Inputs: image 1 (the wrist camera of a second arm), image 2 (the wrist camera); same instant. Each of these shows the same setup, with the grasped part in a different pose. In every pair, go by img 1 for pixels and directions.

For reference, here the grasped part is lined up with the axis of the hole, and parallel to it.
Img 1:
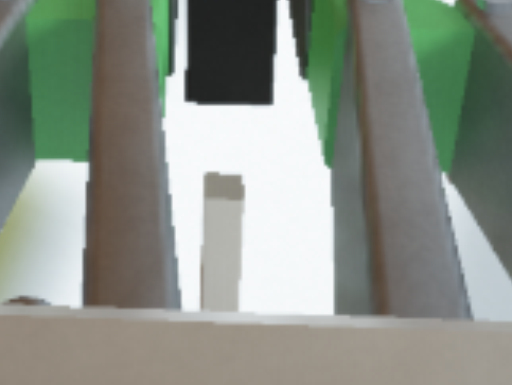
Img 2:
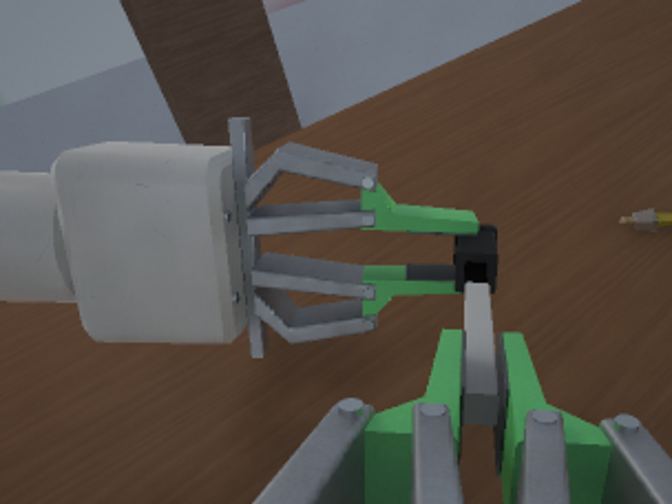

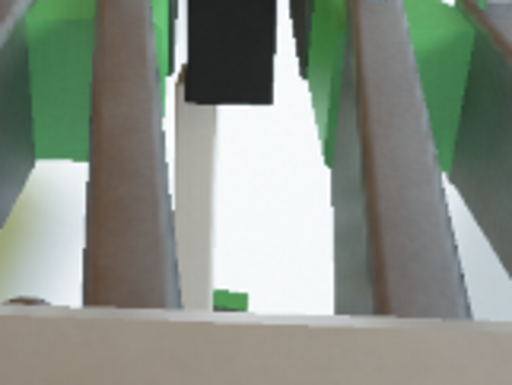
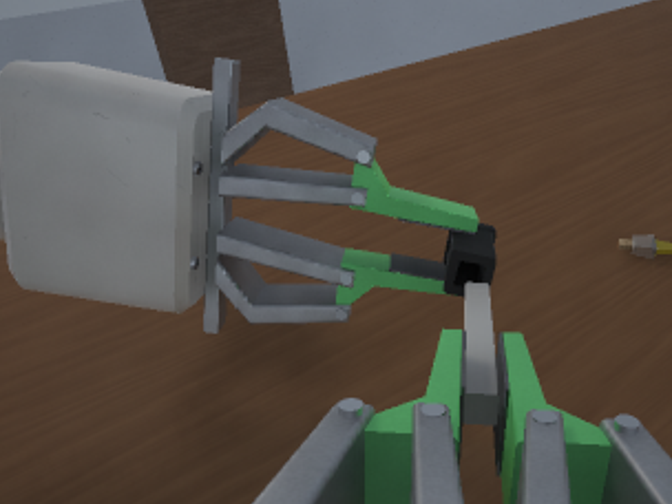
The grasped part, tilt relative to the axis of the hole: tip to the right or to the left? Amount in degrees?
0 deg
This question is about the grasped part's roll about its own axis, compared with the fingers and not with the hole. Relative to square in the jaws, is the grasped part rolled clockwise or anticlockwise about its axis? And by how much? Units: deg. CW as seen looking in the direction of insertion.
0 deg
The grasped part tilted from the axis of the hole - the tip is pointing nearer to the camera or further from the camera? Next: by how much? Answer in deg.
0 deg
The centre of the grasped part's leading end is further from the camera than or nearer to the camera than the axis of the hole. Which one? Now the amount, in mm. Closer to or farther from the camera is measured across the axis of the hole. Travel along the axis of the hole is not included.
3.8 mm further

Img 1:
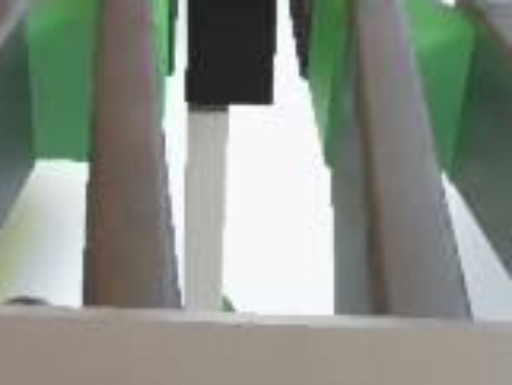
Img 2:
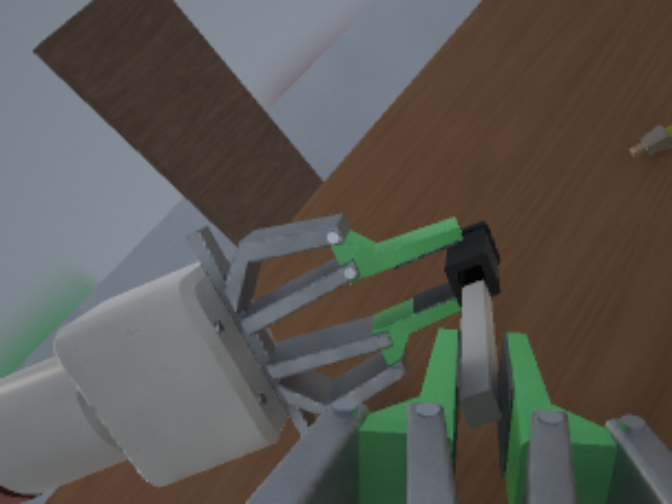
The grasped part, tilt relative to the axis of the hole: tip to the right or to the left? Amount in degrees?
0 deg
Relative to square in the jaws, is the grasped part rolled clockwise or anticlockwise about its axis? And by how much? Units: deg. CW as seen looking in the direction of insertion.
25 deg anticlockwise
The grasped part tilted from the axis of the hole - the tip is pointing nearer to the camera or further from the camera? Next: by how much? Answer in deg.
0 deg
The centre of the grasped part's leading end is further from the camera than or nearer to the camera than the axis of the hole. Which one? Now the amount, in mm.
0.0 mm

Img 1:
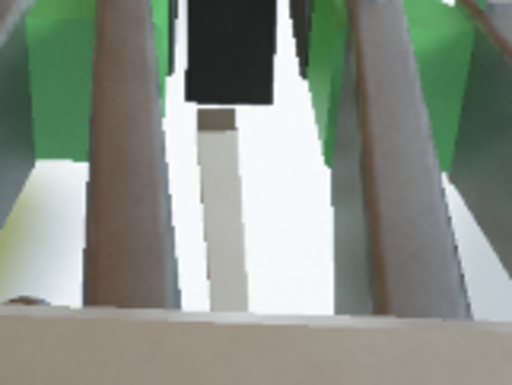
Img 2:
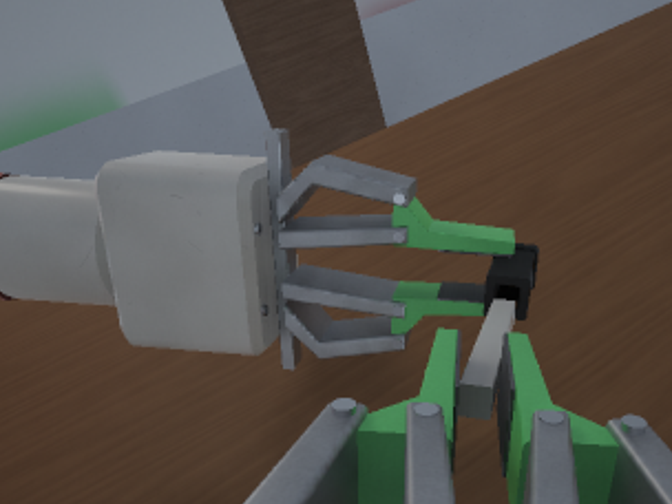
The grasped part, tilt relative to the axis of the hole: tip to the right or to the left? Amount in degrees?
5 deg left
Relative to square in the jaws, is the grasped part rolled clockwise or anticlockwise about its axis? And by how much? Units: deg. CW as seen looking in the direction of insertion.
1 deg clockwise
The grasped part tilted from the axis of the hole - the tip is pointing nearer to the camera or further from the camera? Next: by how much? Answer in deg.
0 deg
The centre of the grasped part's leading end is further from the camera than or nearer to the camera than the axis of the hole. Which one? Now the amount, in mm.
0.2 mm nearer

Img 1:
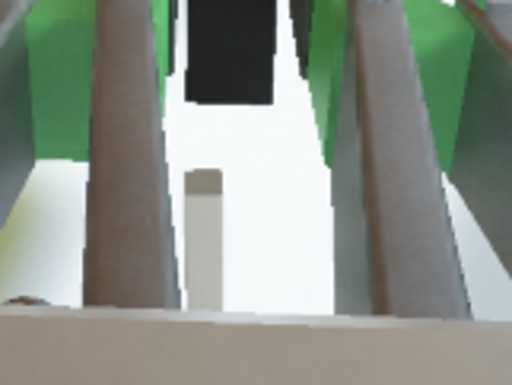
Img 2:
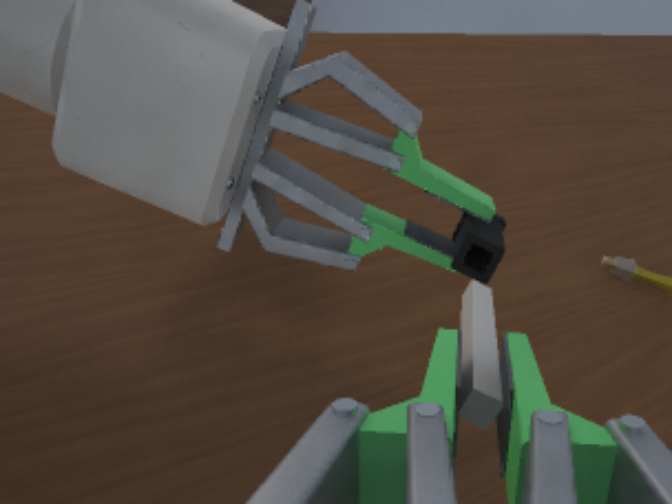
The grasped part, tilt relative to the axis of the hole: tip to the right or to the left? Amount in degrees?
2 deg left
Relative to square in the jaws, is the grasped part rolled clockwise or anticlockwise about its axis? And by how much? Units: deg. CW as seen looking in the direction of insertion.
25 deg clockwise
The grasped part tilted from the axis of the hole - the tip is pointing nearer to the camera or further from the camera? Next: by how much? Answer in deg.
0 deg
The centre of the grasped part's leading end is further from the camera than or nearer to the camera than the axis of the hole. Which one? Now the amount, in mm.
2.0 mm further

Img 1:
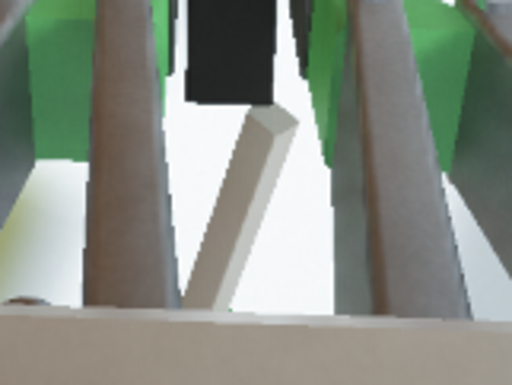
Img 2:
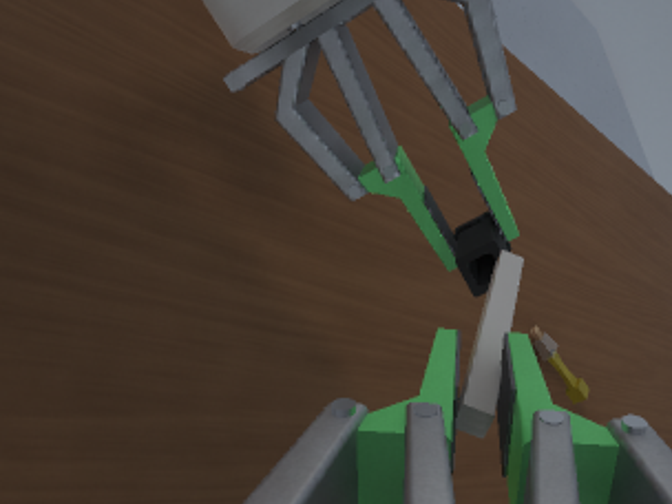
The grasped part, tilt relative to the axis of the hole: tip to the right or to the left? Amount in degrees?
14 deg right
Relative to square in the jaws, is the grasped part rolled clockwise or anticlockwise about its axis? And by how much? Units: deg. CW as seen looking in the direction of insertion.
16 deg clockwise
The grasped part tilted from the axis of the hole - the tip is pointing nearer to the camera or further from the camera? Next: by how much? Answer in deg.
5 deg nearer
